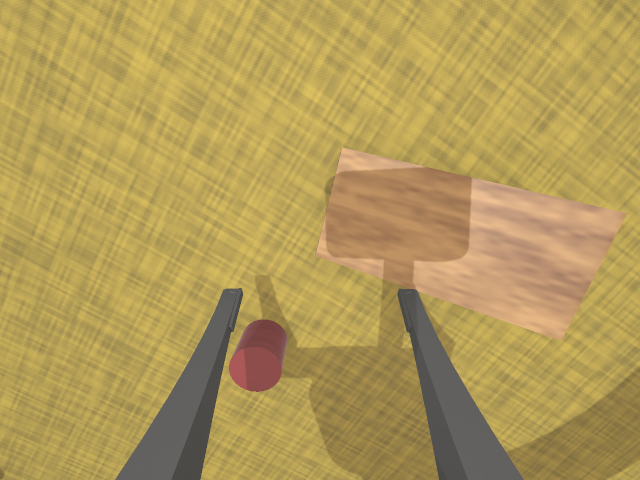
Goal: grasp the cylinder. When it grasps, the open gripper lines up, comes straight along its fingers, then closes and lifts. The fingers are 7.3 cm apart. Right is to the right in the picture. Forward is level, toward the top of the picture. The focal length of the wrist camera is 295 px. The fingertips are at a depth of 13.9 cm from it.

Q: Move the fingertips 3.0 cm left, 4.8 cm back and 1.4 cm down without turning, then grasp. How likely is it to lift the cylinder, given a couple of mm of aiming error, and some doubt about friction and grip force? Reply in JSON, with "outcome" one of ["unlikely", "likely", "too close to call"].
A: {"outcome": "likely"}
